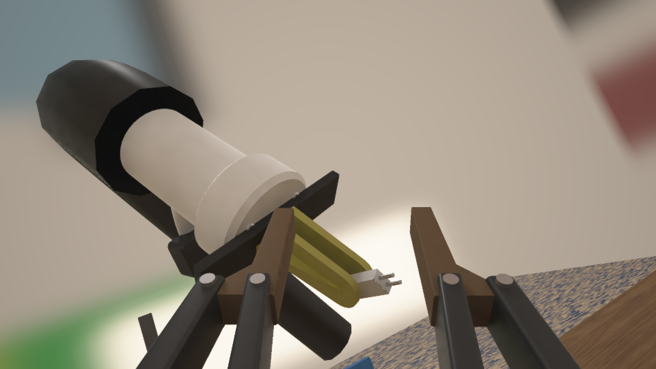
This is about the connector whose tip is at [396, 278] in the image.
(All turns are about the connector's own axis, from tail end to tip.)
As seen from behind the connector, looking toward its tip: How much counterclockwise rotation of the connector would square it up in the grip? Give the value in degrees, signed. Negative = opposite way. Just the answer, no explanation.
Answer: 18
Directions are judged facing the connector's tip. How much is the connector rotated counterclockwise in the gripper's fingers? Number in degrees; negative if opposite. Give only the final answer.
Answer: 18
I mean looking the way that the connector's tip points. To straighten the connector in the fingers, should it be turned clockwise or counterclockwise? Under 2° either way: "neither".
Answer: Counterclockwise
